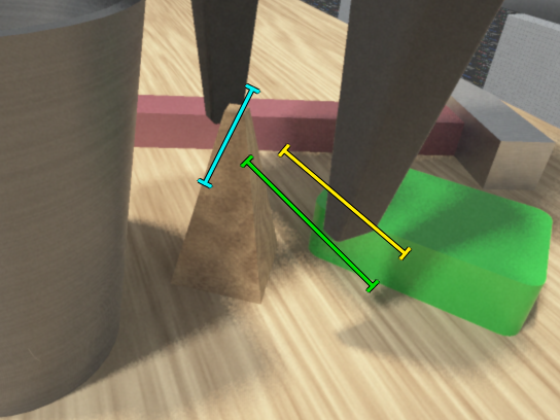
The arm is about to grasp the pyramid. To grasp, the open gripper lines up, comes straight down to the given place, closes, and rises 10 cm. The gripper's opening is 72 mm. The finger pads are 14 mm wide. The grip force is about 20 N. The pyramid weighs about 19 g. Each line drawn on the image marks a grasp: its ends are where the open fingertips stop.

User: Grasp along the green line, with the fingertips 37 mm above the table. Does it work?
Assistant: No.
